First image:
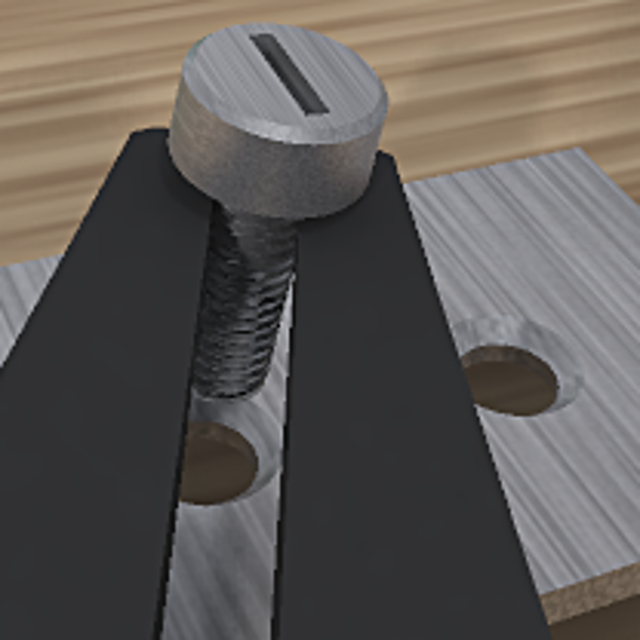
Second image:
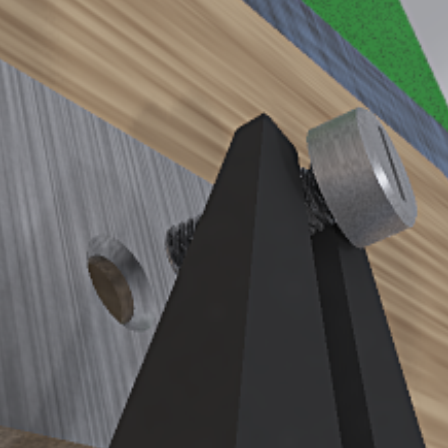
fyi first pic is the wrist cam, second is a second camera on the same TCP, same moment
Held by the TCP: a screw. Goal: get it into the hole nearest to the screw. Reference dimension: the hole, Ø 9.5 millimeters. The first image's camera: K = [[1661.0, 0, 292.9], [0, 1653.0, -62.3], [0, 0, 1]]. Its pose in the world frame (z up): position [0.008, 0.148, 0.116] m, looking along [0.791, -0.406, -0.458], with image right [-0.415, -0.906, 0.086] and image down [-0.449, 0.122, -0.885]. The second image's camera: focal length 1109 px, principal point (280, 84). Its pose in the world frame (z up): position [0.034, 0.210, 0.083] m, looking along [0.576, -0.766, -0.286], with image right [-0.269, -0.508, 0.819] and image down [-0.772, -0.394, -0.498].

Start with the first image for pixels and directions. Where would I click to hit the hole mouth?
(203, 444)

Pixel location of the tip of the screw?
(218, 371)

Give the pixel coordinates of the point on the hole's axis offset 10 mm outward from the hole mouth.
(211, 351)

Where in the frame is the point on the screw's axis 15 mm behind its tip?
(253, 223)

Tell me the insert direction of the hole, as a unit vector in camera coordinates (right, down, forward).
[-0.09, 0.88, 0.46]

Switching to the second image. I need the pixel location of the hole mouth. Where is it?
(121, 282)

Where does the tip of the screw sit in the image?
(180, 257)

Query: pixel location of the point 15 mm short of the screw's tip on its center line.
(287, 209)

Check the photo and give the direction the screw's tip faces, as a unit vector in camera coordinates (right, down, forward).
[-0.88, 0.42, 0.24]

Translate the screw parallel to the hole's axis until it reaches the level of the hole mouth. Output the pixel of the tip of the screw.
(124, 289)

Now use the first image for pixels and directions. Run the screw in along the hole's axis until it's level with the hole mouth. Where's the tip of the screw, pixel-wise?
(211, 451)

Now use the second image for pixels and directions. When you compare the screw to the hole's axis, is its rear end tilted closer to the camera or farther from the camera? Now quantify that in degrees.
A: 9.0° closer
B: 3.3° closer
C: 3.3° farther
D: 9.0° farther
C

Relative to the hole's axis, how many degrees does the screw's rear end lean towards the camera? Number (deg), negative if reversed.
-3.3

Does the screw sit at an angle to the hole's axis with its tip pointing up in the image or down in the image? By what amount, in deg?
5.5° up

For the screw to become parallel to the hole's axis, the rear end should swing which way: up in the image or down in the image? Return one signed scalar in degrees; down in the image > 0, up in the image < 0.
-5.5

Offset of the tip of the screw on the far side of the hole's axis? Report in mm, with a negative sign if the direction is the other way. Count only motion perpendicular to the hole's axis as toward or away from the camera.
0
